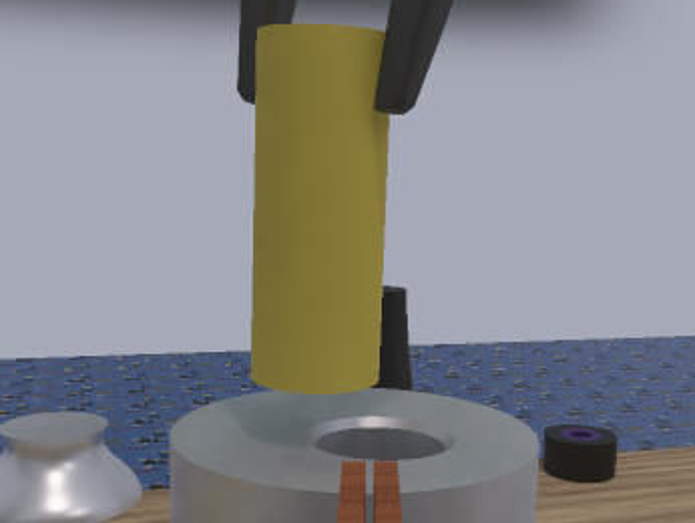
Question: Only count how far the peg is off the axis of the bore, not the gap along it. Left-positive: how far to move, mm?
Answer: -12.7 mm
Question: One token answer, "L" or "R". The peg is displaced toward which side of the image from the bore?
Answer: L
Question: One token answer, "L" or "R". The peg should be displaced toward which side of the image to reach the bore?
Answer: R
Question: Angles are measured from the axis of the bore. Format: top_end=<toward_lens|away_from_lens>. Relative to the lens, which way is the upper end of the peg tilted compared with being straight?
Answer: top_end=toward_lens
